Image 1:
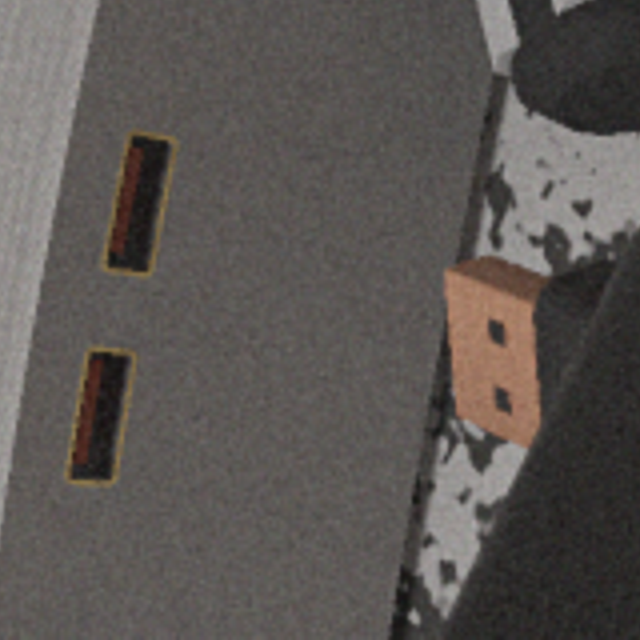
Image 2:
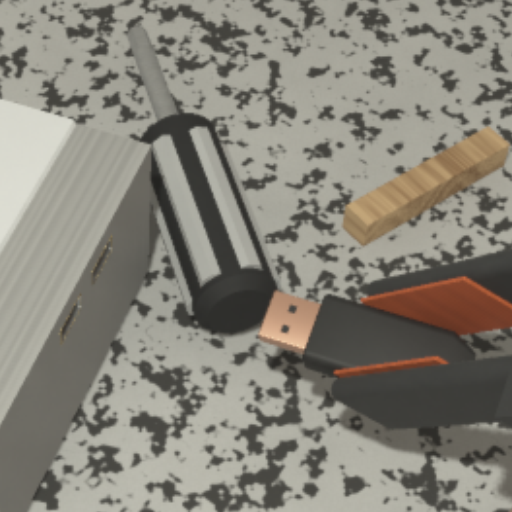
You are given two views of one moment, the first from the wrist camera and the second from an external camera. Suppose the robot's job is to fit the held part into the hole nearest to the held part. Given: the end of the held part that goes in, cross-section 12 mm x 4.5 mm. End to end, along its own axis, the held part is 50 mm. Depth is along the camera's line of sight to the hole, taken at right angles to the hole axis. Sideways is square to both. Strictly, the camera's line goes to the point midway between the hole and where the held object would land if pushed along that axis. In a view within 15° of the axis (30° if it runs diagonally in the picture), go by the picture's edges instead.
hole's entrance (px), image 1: [139, 204]
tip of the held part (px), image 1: [472, 335]
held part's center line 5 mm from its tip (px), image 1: [517, 354]
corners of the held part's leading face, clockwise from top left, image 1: [442, 267], [490, 252], [501, 399], [455, 417]
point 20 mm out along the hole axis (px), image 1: [270, 260]
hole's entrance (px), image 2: [102, 259]
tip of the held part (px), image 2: [267, 315]
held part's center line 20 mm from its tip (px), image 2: [346, 339]
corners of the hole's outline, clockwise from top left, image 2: [111, 236], [111, 248], [93, 283], [92, 271]
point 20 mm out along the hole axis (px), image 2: [179, 283]
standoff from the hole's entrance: 42.6 mm
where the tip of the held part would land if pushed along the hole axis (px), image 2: [102, 265]
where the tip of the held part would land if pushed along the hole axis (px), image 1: [156, 208]
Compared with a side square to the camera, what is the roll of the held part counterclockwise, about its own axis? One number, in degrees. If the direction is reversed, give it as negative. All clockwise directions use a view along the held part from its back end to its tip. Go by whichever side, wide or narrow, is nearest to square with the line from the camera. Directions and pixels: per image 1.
35
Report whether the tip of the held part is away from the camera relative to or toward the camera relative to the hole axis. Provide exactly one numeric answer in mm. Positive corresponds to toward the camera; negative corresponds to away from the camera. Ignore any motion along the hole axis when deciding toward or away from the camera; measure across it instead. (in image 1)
-1.9
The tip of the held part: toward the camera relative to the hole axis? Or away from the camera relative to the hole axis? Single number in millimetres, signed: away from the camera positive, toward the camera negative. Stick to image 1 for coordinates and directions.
1.9
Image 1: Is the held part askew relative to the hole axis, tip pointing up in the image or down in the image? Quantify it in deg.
up, 2°
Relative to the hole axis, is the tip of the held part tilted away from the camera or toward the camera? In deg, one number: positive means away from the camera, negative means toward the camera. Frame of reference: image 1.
2
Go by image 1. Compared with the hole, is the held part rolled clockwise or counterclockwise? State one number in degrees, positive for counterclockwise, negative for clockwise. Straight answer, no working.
21
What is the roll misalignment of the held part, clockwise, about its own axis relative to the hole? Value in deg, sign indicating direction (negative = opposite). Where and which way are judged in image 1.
-21
